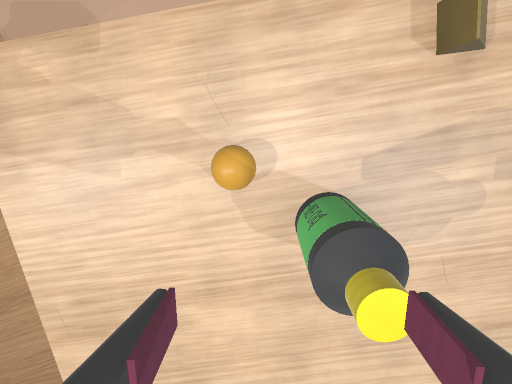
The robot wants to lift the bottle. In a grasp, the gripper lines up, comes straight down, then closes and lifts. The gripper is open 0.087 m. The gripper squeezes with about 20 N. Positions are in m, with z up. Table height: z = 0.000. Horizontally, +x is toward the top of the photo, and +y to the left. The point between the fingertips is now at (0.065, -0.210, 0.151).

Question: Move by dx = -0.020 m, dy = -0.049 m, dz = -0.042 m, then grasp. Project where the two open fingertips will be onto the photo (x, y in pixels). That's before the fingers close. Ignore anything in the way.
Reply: (293, 293) and (458, 295)

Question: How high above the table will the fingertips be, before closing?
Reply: 0.109 m

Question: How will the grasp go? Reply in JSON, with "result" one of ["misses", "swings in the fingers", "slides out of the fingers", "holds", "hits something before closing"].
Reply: {"result": "holds"}

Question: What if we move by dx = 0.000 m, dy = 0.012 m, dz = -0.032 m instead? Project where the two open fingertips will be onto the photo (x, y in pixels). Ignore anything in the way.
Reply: (171, 267) and (350, 268)

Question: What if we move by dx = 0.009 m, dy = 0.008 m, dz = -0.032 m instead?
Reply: (178, 250) and (358, 251)

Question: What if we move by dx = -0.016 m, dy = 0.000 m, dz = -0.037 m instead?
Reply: (199, 291) and (368, 293)
